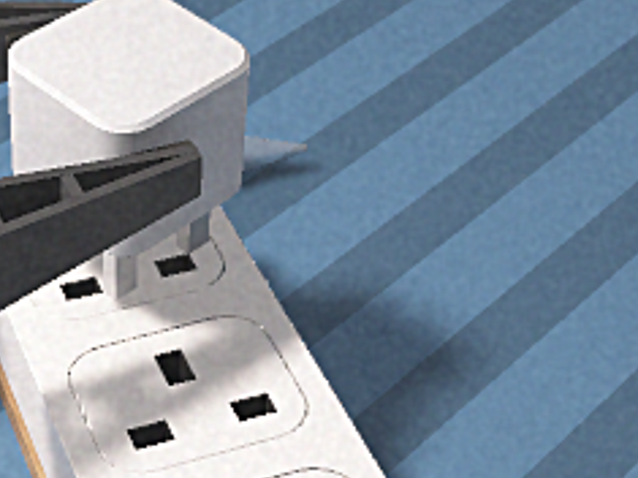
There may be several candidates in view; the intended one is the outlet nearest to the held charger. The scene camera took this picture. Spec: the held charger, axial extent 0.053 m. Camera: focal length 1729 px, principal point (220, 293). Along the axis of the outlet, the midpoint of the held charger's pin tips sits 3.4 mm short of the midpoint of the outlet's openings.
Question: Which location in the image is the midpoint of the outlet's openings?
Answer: (115, 251)

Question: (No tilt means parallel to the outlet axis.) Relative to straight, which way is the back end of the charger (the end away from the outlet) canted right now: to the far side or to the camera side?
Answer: Camera side

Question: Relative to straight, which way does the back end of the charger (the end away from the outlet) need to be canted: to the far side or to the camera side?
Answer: Far side

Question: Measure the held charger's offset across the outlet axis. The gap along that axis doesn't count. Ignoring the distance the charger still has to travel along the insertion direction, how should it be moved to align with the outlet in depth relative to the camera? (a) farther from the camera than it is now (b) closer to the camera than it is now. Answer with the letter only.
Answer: a

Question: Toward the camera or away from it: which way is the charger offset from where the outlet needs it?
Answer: Toward

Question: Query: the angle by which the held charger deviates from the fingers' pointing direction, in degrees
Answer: 90 deg

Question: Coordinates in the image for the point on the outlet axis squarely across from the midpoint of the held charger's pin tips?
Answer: (114, 239)

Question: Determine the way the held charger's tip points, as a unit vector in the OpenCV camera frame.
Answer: [-0.05, 0.72, 0.69]

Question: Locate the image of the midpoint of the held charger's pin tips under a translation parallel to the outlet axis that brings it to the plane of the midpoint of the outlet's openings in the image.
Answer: (128, 258)

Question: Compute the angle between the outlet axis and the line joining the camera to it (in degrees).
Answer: 51 deg

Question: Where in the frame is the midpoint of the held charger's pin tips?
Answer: (127, 246)

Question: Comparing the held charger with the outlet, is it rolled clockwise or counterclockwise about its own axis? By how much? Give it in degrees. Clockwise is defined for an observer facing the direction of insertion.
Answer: Counterclockwise, 25 deg

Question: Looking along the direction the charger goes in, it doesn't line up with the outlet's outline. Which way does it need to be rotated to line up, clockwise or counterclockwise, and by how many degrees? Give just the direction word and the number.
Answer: clockwise 25
